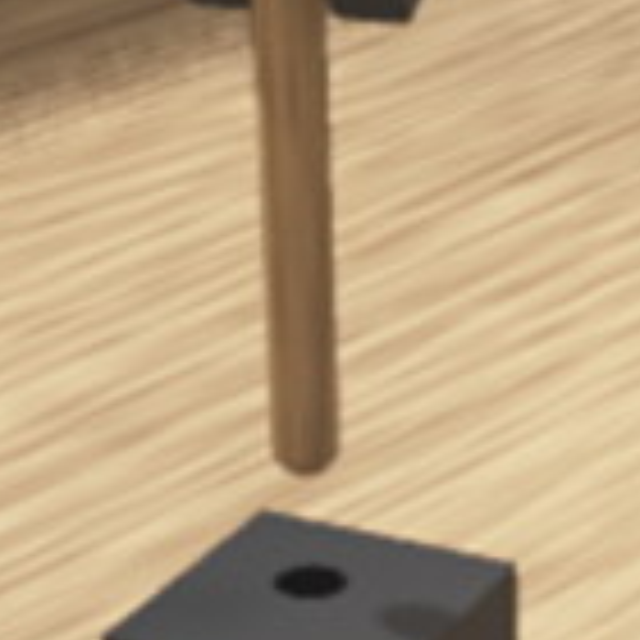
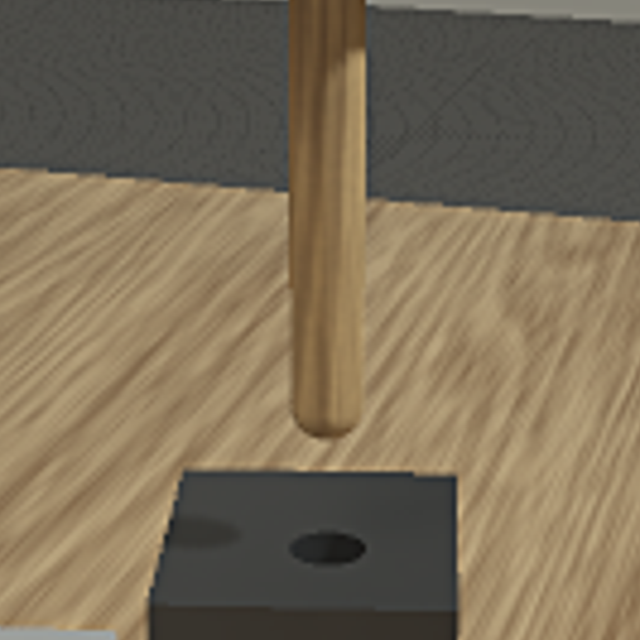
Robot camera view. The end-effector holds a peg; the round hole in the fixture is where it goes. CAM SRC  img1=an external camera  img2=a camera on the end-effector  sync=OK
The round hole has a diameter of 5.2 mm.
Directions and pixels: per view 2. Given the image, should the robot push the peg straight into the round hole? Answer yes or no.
Yes. It's lined up and straight, so guide it straight in.
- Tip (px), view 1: x=306, y=473
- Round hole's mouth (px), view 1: x=311, y=582
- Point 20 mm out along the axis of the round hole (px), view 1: x=300, y=308
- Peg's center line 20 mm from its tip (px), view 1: x=295, y=193
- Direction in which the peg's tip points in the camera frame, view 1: [0.06, 0.96, 0.29]
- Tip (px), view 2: x=327, y=437
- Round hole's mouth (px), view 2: x=327, y=548
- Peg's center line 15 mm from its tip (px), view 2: x=327, y=221
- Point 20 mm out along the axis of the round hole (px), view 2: x=328, y=268
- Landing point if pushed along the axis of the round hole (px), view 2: x=327, y=547
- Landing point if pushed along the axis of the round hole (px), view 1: x=310, y=583
